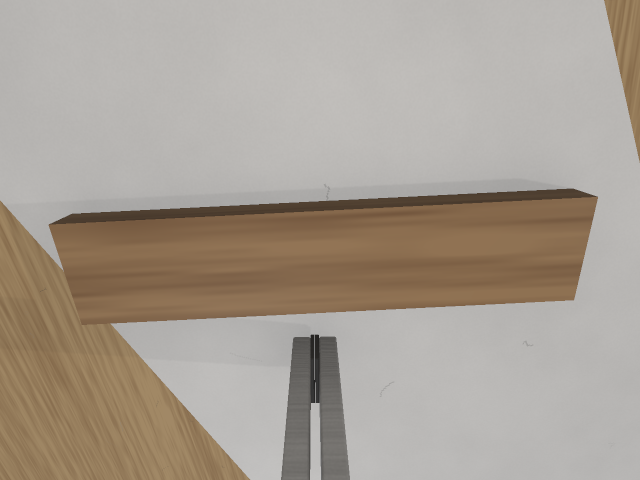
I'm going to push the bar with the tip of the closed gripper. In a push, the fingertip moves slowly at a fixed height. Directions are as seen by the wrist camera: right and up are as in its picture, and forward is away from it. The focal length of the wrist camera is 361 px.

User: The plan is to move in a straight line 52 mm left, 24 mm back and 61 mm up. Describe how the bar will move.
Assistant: It slides, and turns clockwise by about 30° (seen from above).

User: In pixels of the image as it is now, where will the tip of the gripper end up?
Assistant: (162, 200)
